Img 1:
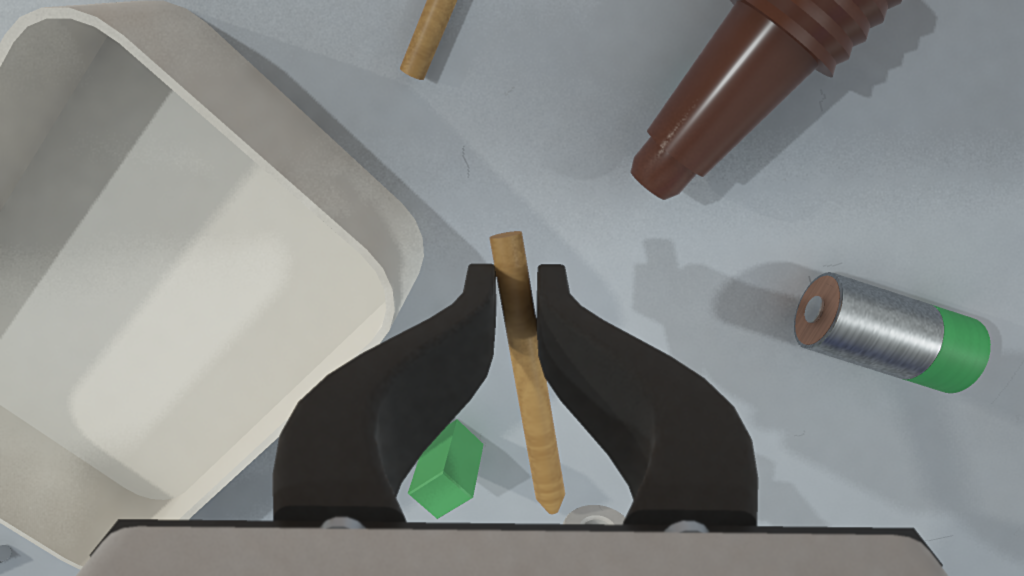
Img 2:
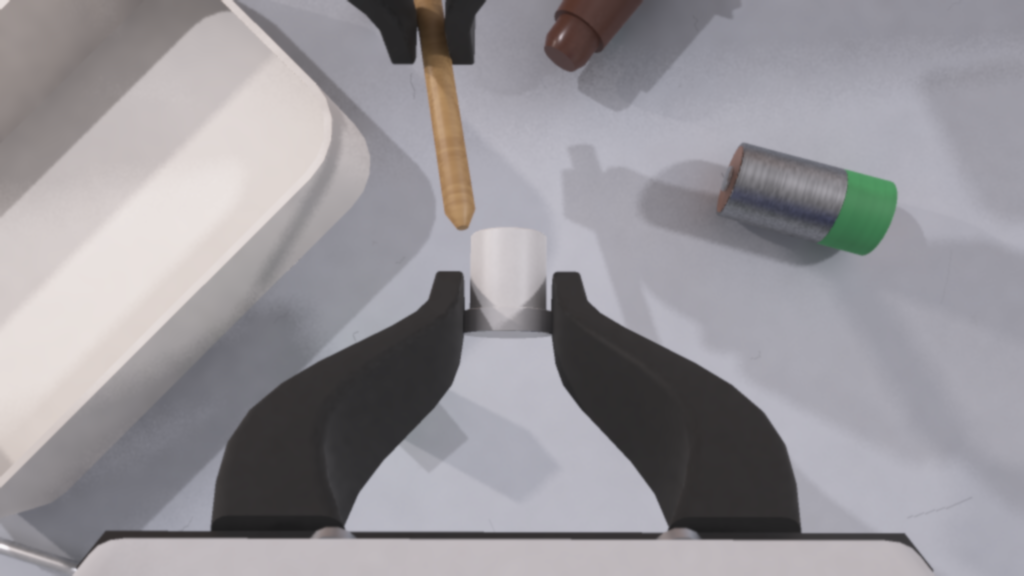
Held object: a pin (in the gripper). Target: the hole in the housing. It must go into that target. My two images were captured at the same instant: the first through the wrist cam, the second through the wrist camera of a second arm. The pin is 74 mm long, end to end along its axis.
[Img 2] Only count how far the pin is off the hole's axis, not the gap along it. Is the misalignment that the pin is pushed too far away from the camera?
Yes
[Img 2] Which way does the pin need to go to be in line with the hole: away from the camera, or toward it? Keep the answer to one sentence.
It needs to go toward the camera.
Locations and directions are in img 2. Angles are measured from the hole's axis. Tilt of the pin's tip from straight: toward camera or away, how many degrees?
Toward, 10°
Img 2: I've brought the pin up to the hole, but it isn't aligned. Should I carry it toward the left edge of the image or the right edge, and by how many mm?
The right edge, 11 mm
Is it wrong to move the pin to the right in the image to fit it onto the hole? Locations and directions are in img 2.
No
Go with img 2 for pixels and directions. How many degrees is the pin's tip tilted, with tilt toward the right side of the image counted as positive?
9°
